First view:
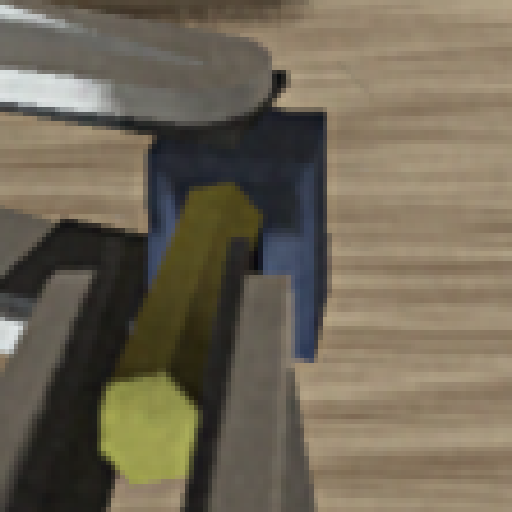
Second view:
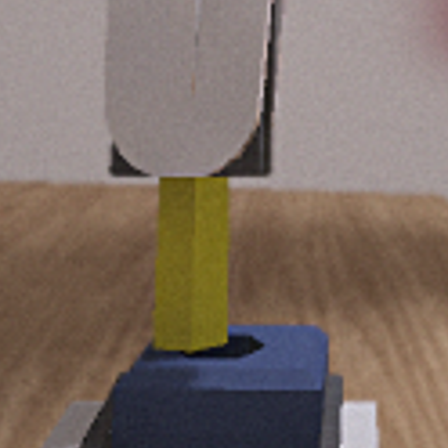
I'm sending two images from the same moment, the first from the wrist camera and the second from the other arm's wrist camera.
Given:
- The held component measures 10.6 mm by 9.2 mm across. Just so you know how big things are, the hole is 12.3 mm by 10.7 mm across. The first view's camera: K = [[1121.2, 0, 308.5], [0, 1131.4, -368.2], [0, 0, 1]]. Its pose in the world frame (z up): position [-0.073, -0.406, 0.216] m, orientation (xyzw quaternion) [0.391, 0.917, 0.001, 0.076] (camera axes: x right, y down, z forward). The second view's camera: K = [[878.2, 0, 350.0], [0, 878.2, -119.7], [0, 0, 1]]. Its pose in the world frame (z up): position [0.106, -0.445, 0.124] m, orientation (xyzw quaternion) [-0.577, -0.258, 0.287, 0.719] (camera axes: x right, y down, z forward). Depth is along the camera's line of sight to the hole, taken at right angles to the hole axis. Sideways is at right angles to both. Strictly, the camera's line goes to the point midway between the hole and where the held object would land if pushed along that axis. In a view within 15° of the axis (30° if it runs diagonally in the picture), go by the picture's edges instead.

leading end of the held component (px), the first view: (220, 223)
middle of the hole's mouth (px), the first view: (220, 252)
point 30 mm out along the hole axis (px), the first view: (150, 433)
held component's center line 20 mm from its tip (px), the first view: (184, 326)
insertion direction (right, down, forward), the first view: [0.14, -0.02, 0.99]
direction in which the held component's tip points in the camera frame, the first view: [0.11, -0.01, 0.99]
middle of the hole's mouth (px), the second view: (219, 346)
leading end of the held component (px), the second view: (189, 340)
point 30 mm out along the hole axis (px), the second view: (226, 106)
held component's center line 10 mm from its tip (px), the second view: (191, 257)
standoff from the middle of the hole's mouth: 0.6 mm
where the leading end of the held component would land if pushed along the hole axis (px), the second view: (189, 345)
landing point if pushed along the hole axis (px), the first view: (221, 220)
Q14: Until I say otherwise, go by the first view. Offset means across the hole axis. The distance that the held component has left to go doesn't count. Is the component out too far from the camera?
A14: No
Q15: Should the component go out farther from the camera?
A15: Yes
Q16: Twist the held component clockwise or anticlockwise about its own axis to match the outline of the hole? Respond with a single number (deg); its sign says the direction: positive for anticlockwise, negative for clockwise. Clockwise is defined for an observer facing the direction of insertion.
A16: 17
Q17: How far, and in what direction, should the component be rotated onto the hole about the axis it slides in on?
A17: 17 degrees counterclockwise
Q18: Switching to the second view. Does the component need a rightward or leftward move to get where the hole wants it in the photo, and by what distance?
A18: Rightward, 3.8 mm
